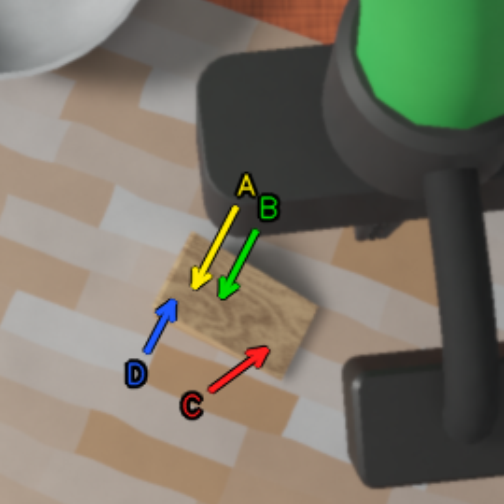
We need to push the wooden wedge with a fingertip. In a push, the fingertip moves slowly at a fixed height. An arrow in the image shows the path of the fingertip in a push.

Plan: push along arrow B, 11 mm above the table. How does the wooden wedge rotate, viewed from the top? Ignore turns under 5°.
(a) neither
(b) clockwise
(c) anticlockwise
a
